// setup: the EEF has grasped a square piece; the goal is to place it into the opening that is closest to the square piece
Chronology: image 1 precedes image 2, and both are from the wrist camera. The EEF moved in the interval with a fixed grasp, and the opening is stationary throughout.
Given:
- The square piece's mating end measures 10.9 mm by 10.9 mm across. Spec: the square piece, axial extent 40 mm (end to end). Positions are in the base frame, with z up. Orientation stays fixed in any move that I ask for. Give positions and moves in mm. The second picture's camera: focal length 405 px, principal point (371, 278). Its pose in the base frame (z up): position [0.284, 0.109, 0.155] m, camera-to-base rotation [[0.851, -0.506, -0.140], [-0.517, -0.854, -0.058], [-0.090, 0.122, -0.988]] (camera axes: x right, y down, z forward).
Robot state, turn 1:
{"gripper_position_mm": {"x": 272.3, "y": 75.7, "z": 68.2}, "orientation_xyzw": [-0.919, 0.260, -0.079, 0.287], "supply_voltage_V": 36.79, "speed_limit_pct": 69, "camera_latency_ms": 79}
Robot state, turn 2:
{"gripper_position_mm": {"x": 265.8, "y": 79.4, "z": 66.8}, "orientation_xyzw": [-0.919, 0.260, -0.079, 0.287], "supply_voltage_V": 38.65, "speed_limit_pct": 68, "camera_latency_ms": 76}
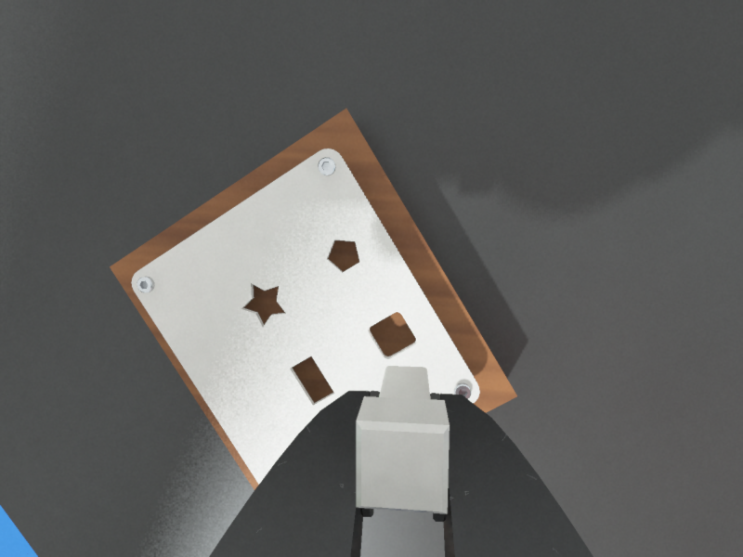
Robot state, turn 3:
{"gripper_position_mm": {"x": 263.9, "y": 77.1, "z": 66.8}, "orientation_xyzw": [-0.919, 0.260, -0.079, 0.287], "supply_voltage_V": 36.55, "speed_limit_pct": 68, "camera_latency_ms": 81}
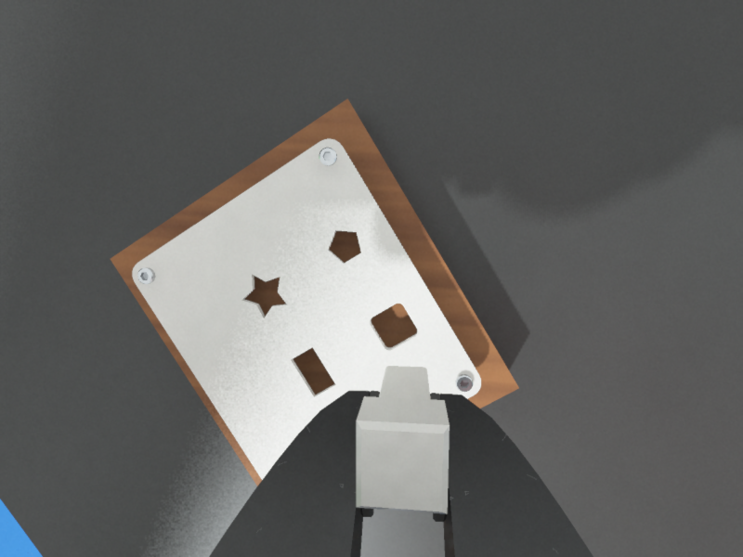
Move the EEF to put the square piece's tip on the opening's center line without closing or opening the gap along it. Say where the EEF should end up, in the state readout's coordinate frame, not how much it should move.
{"x": 264.8, "y": 86.7, "z": 66.8}
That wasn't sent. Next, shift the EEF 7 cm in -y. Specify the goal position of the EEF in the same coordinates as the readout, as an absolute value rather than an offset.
{"x": 263.9, "y": 7.1, "z": 66.8}
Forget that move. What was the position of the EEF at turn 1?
{"x": 272.3, "y": 75.7, "z": 68.2}
